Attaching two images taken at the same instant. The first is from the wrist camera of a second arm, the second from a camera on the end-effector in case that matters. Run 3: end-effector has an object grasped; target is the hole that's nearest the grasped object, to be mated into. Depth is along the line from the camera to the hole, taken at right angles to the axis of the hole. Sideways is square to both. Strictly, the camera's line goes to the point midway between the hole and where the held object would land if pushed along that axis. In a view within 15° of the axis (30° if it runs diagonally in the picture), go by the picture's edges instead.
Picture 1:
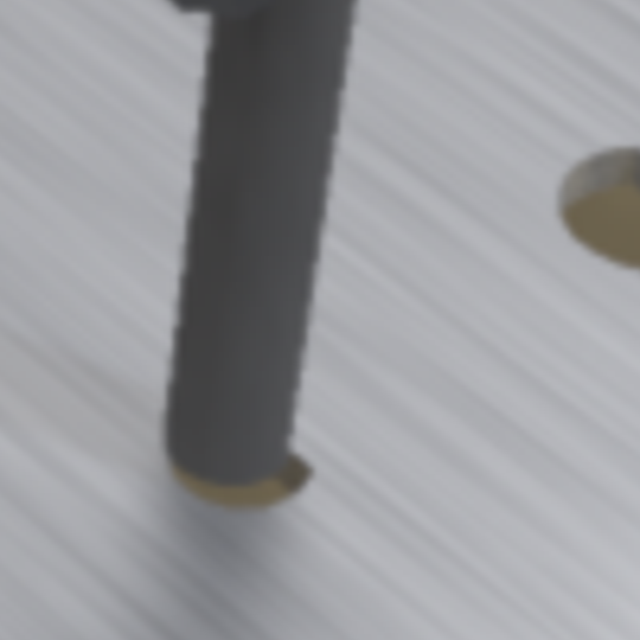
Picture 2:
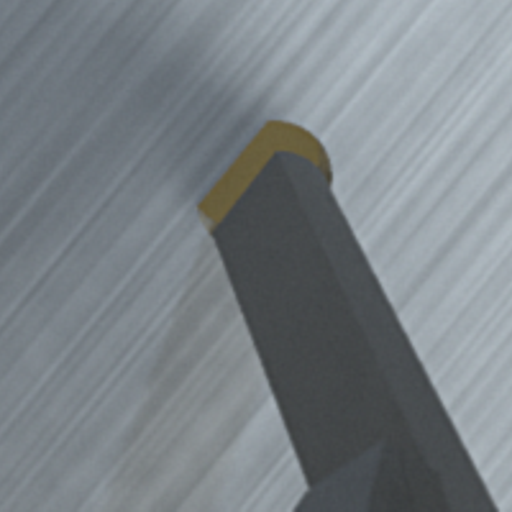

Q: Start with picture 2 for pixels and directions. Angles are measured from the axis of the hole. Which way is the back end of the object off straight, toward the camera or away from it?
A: Toward the camera, by 2°.

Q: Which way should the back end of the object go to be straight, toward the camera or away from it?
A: Away from the camera, by 2°.

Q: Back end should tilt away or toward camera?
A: away

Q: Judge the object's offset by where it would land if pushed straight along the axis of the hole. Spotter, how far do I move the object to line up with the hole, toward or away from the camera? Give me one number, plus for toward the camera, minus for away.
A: +1 mm

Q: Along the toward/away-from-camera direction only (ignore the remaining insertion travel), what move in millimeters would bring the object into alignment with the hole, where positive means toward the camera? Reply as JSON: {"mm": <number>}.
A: {"mm": 1}
